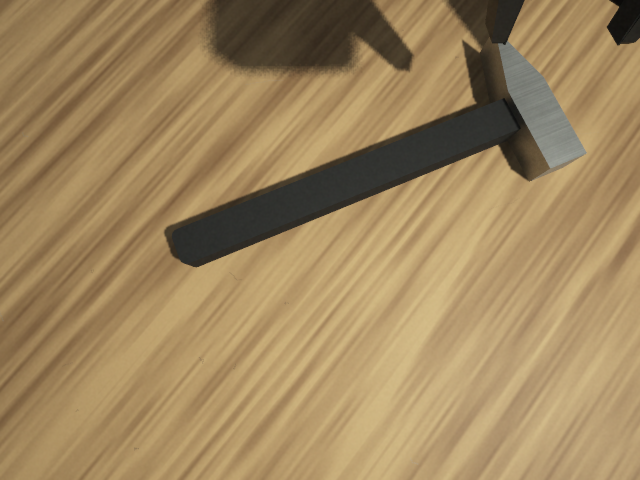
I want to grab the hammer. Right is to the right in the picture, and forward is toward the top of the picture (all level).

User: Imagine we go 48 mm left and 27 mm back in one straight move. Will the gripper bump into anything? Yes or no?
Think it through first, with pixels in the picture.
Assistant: Path of the gripper's tip: (556, 36) to (452, 92)
Height above the table: 54 mm to 54 mm
Nothing is in the way.
Answer: No
